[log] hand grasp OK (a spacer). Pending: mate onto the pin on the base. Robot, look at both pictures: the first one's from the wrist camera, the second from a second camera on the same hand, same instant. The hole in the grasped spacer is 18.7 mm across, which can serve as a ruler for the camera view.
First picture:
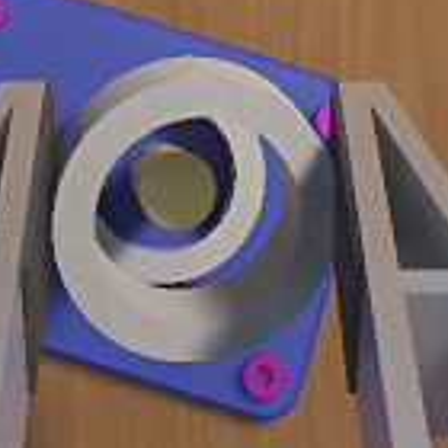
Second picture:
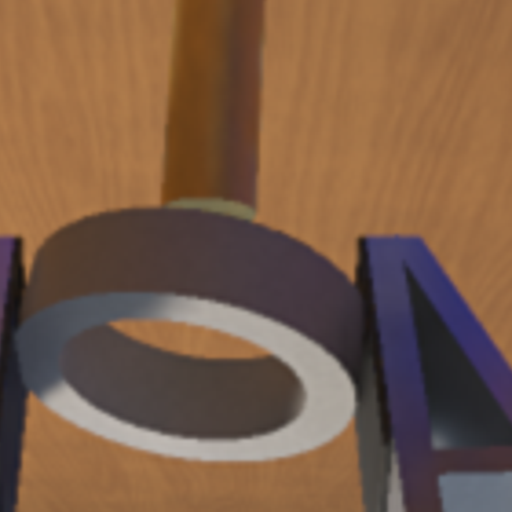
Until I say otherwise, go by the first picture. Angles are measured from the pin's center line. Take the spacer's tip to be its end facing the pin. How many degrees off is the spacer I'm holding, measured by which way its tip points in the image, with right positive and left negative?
-6°
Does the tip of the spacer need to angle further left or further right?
Further right
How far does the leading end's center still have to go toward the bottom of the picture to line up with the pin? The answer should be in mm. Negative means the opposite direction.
0.1
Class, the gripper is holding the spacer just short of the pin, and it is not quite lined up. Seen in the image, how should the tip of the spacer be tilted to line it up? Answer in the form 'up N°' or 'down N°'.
down 17°
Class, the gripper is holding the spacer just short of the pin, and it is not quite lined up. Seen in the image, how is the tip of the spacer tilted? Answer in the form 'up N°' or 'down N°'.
up 17°
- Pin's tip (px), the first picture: [177, 190]
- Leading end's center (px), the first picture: [185, 192]
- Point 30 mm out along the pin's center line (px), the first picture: [194, 206]
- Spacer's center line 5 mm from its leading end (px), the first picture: [194, 210]
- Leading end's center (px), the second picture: [198, 298]
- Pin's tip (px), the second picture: [208, 212]
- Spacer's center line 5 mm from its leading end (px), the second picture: [187, 354]
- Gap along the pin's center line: 6.9 mm
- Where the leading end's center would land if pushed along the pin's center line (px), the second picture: [202, 212]
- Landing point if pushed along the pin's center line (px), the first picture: [182, 189]
